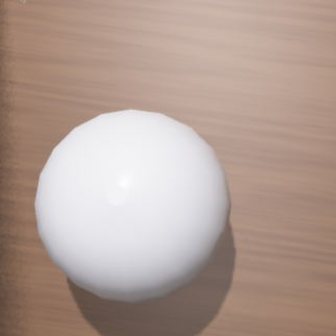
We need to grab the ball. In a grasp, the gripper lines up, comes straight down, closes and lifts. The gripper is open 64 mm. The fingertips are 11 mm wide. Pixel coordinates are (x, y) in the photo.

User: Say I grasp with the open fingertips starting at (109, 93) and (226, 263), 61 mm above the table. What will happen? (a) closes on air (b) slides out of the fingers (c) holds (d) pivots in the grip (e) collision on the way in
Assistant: b
